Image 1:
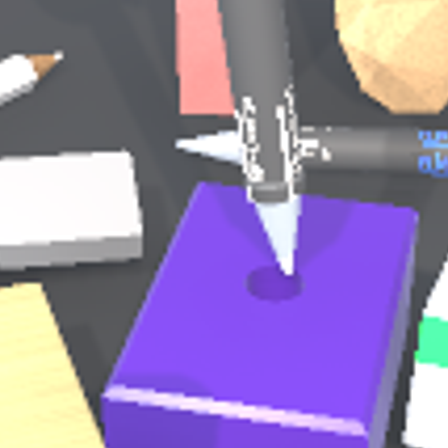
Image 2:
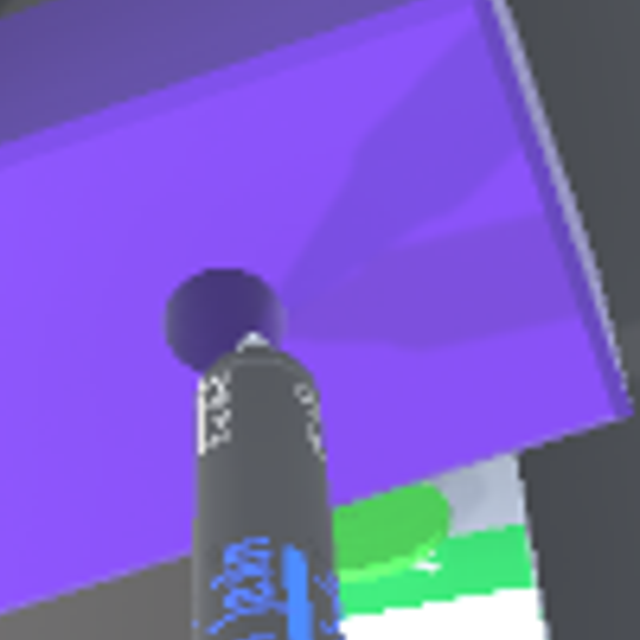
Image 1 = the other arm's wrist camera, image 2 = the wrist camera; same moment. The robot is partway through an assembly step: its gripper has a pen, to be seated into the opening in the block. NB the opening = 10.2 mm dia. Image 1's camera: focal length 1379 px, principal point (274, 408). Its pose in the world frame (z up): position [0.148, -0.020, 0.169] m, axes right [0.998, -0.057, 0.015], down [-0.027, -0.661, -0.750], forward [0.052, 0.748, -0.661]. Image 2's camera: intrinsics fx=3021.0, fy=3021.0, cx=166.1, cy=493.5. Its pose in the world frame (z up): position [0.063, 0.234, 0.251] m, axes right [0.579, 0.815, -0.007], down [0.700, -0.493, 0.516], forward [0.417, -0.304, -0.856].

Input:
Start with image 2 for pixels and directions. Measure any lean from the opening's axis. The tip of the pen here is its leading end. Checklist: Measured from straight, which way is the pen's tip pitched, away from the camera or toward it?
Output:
The tip is pitched 9.4° away from the camera.
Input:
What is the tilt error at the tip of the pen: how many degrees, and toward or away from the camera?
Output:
9.4° away from the camera
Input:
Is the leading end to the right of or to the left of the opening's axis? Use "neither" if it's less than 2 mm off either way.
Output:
right
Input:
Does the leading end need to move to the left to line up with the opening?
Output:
yes
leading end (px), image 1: (287, 273)
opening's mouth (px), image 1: (274, 283)
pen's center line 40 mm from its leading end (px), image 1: (256, 48)
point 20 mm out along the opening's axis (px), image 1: (276, 181)
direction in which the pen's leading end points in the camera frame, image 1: [0.13, 0.80, 0.59]
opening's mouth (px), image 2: (224, 322)
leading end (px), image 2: (254, 339)
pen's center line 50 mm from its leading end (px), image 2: (265, 579)
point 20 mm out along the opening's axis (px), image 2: (226, 444)
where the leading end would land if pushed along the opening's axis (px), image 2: (253, 334)
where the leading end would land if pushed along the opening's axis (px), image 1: (287, 278)
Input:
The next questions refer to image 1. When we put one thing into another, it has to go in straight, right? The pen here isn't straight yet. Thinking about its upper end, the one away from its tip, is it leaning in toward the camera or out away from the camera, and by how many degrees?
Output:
Out away from the camera, 4.6 degrees.
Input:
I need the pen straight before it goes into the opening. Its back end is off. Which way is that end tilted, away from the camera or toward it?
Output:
Away from the camera.
